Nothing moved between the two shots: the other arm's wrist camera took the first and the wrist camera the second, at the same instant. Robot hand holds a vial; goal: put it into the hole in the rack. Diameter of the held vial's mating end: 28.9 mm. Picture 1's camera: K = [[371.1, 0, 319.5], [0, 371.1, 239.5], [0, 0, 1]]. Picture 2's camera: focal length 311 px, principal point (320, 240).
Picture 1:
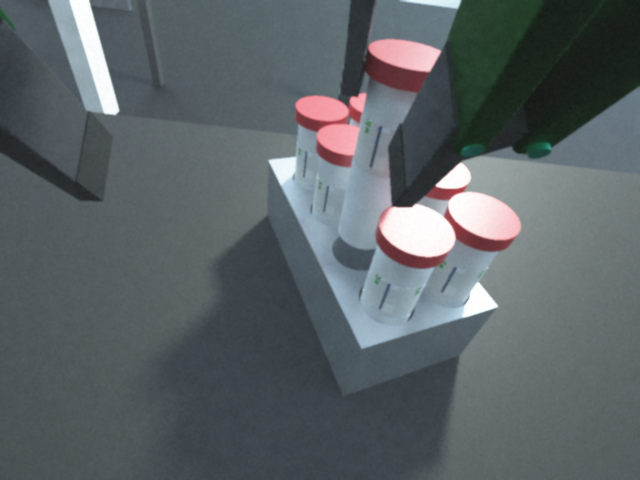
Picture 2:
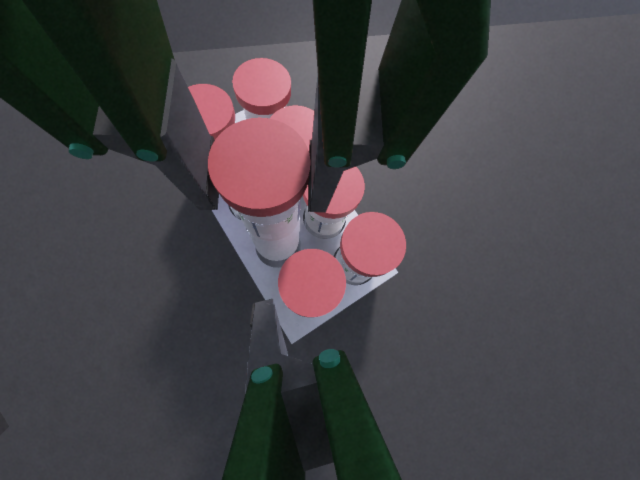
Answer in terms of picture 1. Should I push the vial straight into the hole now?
Yes. It's lined up and straight, so push it straight in.
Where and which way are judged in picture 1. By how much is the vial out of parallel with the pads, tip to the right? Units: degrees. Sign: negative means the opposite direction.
0
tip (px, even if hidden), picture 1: (362, 233)
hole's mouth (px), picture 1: (357, 251)
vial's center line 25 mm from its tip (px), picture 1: (371, 200)
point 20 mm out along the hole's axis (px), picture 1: (363, 228)
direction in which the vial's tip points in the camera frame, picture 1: [-0.12, 0.70, 0.70]
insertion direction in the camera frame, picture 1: [-0.12, 0.71, 0.70]
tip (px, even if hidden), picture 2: (276, 239)
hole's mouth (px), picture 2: (278, 245)
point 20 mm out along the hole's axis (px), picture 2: (276, 237)
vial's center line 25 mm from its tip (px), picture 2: (274, 227)
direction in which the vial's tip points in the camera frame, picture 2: [-0.08, 0.26, 0.96]
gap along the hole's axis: 15.9 mm
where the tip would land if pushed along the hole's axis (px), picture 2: (278, 245)
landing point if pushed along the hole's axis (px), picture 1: (357, 251)
